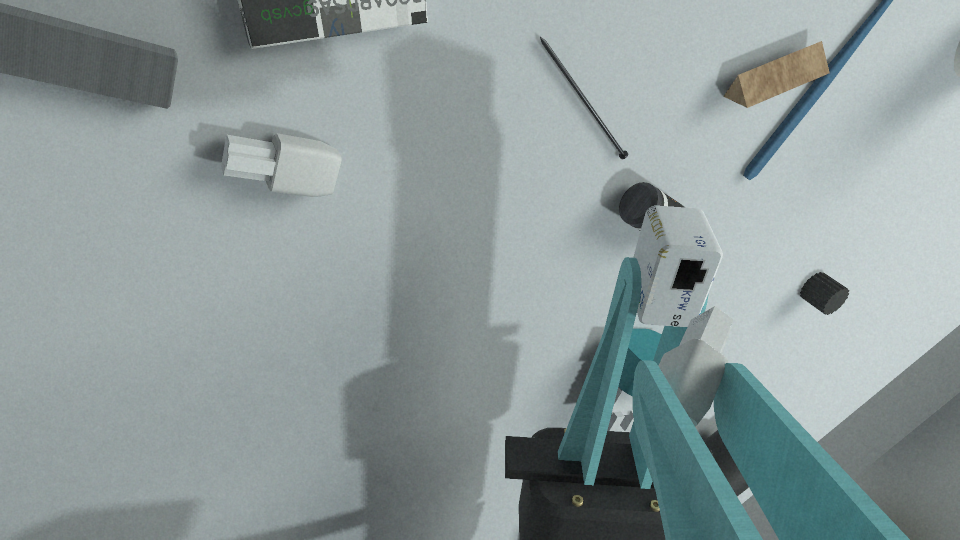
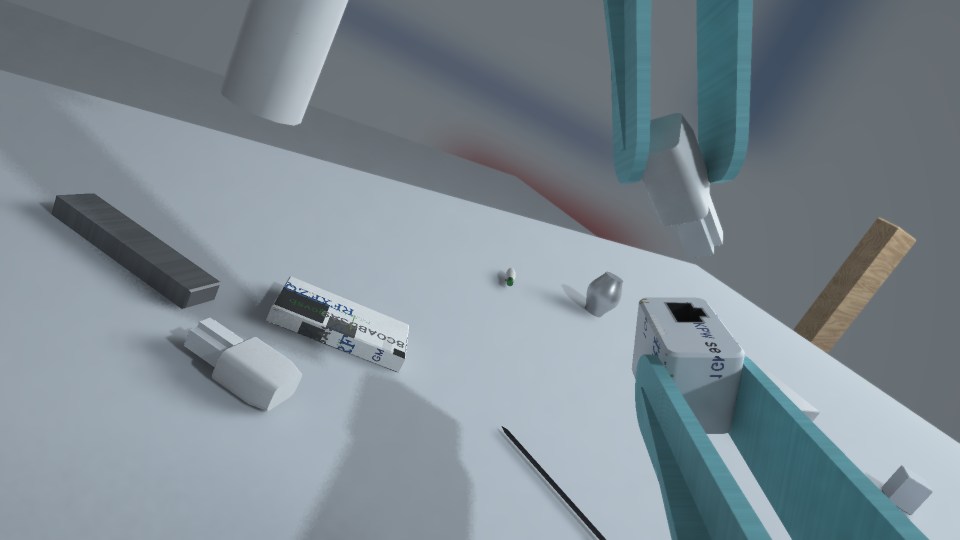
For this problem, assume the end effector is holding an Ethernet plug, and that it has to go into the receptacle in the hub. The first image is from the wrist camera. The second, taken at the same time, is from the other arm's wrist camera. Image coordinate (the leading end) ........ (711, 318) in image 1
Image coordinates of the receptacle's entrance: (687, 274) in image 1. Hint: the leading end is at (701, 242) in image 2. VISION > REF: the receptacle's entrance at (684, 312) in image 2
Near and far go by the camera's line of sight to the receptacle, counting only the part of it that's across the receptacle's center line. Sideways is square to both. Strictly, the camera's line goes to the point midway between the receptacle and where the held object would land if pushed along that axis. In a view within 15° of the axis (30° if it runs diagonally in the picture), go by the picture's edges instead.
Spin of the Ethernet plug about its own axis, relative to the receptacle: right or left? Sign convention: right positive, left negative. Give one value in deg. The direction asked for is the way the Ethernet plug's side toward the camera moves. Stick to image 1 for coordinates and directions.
21
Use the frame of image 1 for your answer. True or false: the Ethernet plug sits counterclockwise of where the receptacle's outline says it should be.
False.
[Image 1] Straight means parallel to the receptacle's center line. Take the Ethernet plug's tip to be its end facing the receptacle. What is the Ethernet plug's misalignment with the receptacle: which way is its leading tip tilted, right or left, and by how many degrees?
Right, 32 degrees
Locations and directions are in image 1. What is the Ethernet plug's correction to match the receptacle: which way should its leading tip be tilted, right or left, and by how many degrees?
Left, 32 degrees
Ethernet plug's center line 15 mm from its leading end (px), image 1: (695, 357)
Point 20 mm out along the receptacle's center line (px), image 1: (702, 316)
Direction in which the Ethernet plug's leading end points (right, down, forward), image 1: [0.51, -0.69, 0.51]
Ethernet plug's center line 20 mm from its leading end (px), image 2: (680, 187)
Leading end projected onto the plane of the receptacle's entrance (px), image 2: (691, 312)
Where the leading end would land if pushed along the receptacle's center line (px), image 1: (694, 274)
